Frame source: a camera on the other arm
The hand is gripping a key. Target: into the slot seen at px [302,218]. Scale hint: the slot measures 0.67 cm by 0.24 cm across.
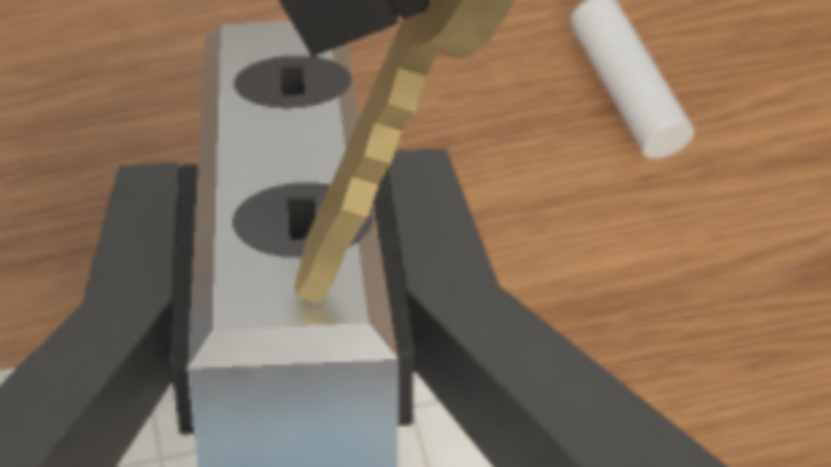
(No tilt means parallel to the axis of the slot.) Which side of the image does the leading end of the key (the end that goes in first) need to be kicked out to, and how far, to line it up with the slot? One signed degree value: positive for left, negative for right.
-22°
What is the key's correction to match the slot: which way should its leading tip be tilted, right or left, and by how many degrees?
Right, 22 degrees
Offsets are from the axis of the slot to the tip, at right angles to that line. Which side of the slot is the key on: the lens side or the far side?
the lens side
